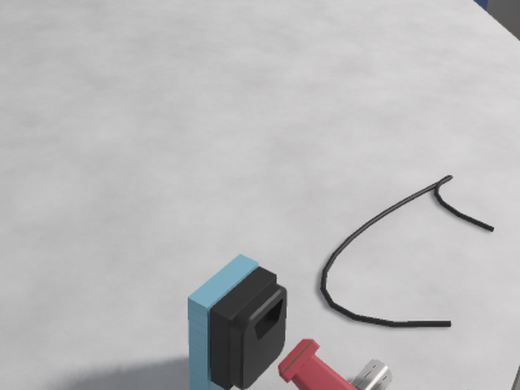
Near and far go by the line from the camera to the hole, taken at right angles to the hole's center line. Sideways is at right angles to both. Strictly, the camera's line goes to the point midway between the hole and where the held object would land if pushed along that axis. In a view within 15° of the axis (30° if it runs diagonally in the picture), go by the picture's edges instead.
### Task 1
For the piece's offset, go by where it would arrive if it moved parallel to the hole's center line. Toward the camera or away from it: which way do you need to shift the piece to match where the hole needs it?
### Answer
Away
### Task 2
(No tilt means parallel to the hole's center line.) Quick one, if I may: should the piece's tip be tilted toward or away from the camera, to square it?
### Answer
Away
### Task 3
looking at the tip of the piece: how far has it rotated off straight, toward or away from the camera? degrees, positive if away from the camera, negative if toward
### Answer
-18°
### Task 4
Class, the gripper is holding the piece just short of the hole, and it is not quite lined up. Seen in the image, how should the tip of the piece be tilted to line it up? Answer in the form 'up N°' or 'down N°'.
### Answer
down 16°
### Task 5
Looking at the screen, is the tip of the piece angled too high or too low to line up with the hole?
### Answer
Too high
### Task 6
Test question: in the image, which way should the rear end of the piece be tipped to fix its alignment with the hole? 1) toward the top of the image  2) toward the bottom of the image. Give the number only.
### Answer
1
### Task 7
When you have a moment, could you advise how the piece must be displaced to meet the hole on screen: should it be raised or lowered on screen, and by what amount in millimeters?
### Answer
Raised, 9.6 mm
